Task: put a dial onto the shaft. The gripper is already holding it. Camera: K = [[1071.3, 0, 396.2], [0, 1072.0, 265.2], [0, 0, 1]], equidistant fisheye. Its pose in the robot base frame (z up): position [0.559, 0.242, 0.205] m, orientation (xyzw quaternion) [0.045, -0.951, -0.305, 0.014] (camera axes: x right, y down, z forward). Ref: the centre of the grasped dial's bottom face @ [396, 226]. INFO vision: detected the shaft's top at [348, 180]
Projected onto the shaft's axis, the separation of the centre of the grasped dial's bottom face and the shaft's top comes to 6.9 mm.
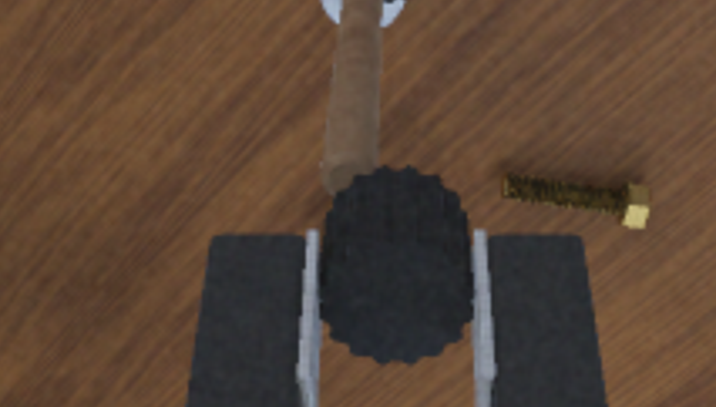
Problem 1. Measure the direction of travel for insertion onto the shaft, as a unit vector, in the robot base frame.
[0.00, 0.00, -1.00]
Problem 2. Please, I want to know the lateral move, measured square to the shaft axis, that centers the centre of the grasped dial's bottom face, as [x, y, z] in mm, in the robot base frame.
[5.7, -1.3, 0.0]
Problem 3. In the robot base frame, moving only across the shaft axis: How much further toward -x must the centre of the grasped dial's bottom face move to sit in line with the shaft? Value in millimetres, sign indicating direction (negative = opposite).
-6
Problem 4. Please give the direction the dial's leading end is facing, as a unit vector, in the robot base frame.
[0.00, 0.00, -1.00]
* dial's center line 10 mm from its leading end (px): [396, 279]
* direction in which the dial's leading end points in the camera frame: [0.00, -0.58, 0.81]
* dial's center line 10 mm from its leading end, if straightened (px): [396, 279]
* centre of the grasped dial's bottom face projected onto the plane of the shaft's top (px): [396, 194]
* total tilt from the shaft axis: 0.0°
